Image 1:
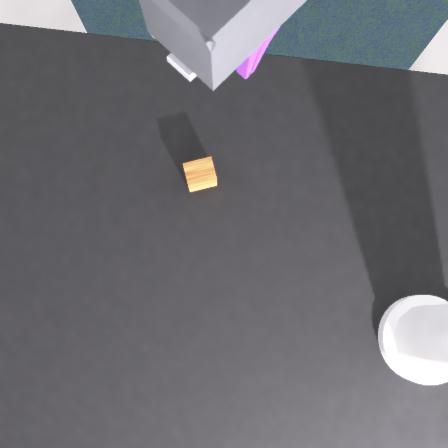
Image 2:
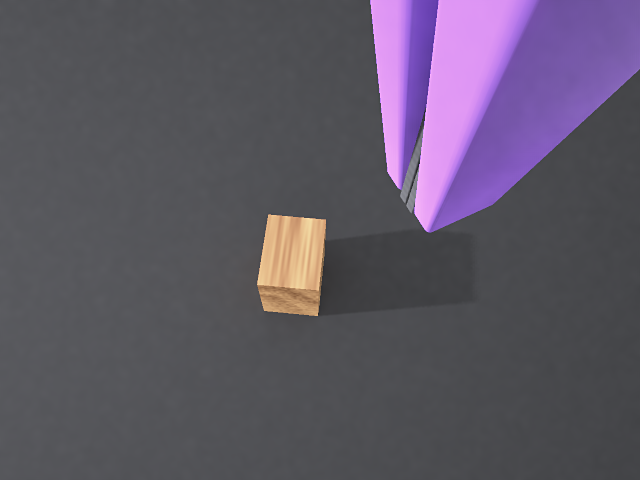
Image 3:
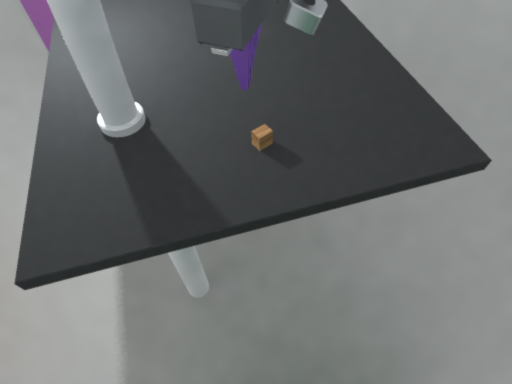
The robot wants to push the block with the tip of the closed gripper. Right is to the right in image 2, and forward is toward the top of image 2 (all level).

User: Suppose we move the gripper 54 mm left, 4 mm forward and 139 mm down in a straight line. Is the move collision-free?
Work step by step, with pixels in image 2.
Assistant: Path of the gripper's tip: (438, 191) to (207, 381)
Height above the table: 167 mm to 28 mm
Nothing is in the way.
Answer: Yes
